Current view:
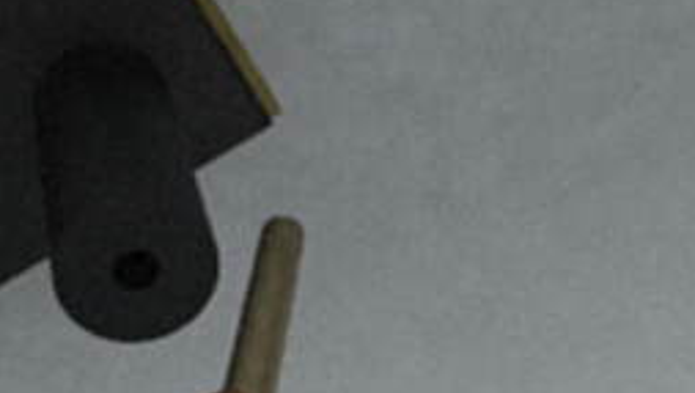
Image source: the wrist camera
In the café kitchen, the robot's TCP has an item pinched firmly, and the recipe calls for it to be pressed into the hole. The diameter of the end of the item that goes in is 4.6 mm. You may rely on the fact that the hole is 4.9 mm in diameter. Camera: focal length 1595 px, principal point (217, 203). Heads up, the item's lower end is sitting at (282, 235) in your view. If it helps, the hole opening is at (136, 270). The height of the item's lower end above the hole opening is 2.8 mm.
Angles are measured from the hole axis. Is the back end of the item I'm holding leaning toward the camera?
Yes.

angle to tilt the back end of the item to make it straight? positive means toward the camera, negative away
-6°

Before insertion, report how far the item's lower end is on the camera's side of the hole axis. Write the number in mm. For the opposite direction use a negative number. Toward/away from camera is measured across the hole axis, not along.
0.6

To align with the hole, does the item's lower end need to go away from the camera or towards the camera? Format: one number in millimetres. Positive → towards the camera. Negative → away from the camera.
-0.6

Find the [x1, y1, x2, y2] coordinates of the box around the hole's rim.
[112, 249, 159, 291]

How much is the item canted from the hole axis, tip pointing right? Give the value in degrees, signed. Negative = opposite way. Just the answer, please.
15

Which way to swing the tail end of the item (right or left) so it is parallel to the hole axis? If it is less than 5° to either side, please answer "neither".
right

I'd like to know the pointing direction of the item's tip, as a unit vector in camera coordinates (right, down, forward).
[0.13, -0.41, 0.90]

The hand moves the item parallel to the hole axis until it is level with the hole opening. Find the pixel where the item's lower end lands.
(278, 223)
